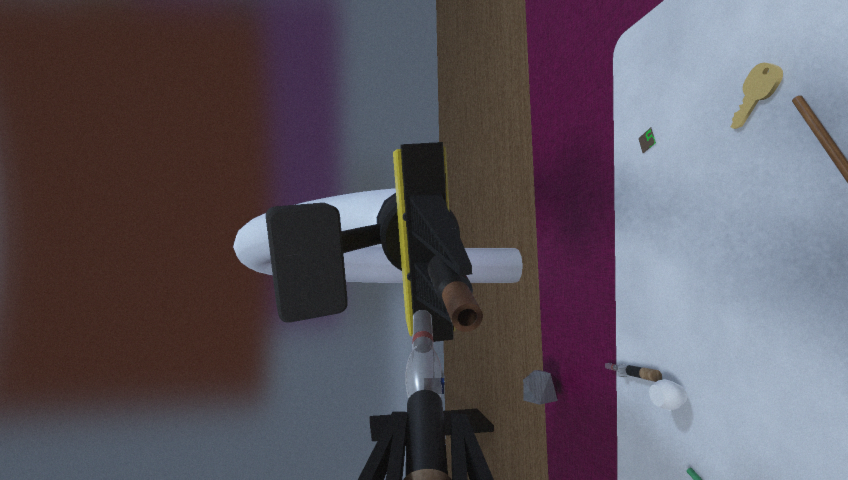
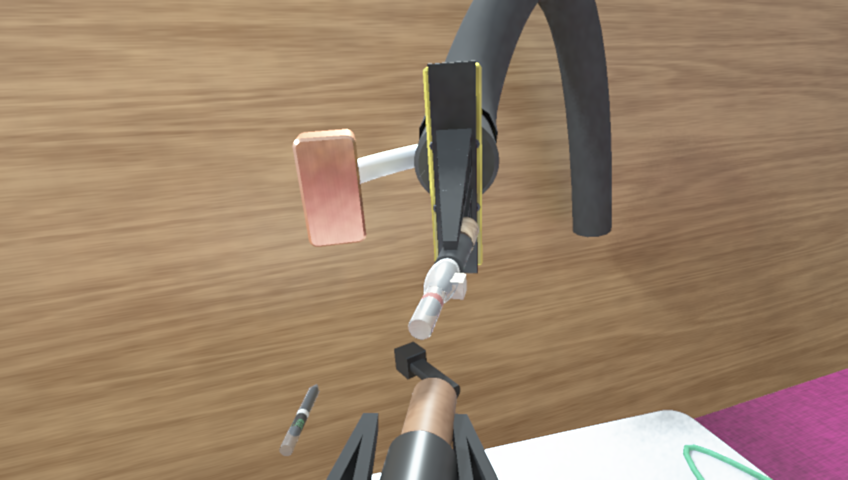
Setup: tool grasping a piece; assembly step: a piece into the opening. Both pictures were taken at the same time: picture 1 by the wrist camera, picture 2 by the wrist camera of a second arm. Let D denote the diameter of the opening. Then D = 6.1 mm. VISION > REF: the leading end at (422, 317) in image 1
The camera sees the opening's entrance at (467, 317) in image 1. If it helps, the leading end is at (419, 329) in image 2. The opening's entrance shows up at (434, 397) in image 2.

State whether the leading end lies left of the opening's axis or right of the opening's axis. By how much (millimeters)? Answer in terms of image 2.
left, 7.2 mm

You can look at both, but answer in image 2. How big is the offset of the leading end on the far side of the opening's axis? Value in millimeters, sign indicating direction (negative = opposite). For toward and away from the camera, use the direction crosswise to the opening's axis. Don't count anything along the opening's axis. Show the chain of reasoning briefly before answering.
Image 2: leading end at (419, 329), opening at (434, 397)
Image 1: leading end at (422, 317), opening at (467, 317)
Let g be the gap along the axis, d the offset away from image 2's camera, and s the offset to the right in image 2
s ≈ -7.2 mm
In image 2 it looks 13.5 mm out along the axis: 0.61 g - 0.79 d - 0.05 s = 13.5
In image 1 it looks -12.2 mm across the axis (right is positive): 0.98 d - 0.18 s = -12.2
Solving: g = 3.7 mm, d = -13.8 mm
=> -13.8

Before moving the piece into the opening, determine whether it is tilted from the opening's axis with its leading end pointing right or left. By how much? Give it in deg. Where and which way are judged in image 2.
left, 5°

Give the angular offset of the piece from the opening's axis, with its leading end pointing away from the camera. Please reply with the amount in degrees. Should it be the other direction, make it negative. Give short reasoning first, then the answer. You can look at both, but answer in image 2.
Leading end at (419, 329)
50 mm back along its center line: (458, 246)
If it were straight, that would be at (442, 261)
The difference has a component of 19.5 px toward the camera
At about 2.75 px/mm, that's 19.5 / 2.75 = 7.1 mm
Its back end leans asin(7.1 / 50) = 8° that way, so its leading end points away from the camera
=> 8

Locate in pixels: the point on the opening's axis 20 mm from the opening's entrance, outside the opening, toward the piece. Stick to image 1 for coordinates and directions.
(485, 354)

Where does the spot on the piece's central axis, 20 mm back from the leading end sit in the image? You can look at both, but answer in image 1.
(423, 364)

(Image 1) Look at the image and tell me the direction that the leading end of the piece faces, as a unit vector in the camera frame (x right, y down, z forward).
[-0.02, -0.43, 0.90]

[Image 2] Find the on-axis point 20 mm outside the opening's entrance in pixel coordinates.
(443, 351)

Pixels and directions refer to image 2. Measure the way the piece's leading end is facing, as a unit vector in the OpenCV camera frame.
[-0.26, 0.37, -0.89]

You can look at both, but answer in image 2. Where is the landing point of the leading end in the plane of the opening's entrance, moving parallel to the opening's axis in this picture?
(417, 337)

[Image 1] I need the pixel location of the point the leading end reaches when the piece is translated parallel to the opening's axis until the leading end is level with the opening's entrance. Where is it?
(420, 311)

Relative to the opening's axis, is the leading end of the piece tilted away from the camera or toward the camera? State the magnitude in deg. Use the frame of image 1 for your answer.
toward, 4°

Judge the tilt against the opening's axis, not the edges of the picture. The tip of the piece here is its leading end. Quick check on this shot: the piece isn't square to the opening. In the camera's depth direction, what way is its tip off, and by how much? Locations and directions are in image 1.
Toward the camera, 4°
